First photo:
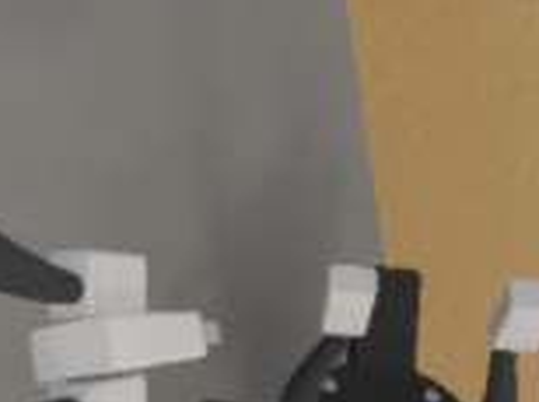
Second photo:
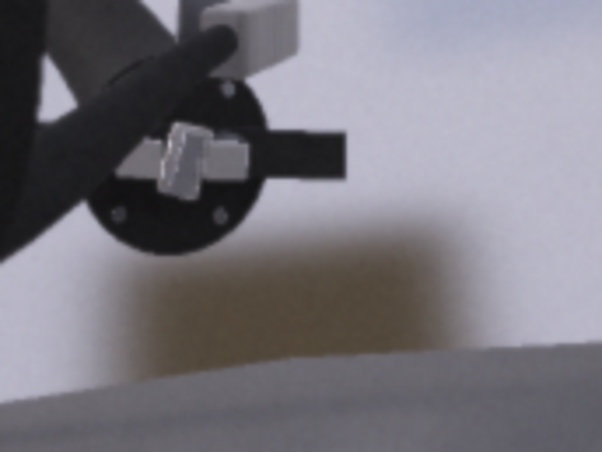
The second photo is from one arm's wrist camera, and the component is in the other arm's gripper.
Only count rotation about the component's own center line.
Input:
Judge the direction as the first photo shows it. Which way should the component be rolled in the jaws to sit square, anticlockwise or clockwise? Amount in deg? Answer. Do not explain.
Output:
11 degrees clockwise
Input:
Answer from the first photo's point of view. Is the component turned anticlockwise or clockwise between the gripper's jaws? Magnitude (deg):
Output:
11 degrees anticlockwise
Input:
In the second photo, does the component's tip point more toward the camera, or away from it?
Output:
toward
